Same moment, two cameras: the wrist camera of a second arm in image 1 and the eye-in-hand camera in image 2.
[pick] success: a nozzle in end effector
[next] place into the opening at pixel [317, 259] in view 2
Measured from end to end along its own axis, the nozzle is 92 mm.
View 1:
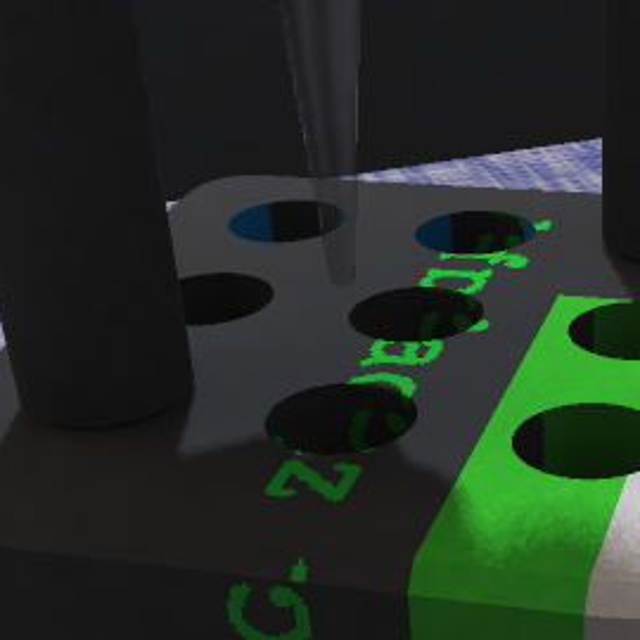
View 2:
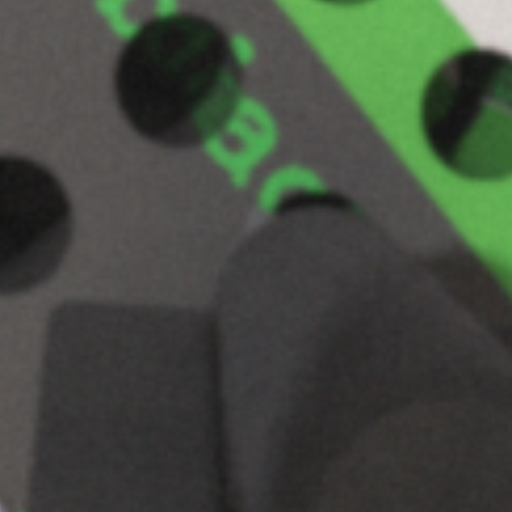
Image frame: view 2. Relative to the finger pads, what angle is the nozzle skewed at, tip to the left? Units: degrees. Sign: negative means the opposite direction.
0

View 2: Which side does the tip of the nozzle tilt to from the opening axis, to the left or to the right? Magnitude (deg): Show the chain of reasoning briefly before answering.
Tip at (258, 218)
50 mm back along its center line: (326, 338)
If it were straight, that would be at (321, 347)
The difference has a component of 5.2 px to the right
At about 15.19 px/mm, that's 5.2 / 15.19 = 0.3 mm
Its back end leans asin(0.3 / 50) = 0° that way
So: 0°

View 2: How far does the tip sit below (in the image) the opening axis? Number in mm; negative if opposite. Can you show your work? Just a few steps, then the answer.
Tip at (258, 218), opening at (317, 259)
Gap along the axis ≈ 9.0 mm
Pushed straight in, it lands at (250, 202)
Its miss has a component of 56.5 px toward the top of the picture
Scale that way ≈ 10.59 px/mm
Offset = 56.5 / 10.59 = 5.3 mm
So: -5.3

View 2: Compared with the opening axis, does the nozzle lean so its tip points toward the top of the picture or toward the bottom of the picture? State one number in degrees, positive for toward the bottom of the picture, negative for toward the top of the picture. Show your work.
Tip at (258, 218)
50 mm back along its center line: (326, 338)
If it were straight, that would be at (321, 347)
The difference has a component of 8.5 px toward the top of the picture
At about 16.33 px/mm, that's 8.5 / 16.33 = 0.5 mm
Its back end leans asin(0.5 / 50) = 1° that way, so its tip points toward the bottom of the picture
So: 1
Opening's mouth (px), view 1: (341, 417)
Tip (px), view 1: (343, 280)
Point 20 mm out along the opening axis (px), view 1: (317, 193)
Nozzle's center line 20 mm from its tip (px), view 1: (323, 48)
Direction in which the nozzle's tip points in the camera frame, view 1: [0.02, 0.83, 0.55]
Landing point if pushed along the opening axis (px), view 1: (352, 373)

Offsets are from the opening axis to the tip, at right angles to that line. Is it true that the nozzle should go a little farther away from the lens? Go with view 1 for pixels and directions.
No

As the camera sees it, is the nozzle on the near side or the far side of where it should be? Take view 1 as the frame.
the far side
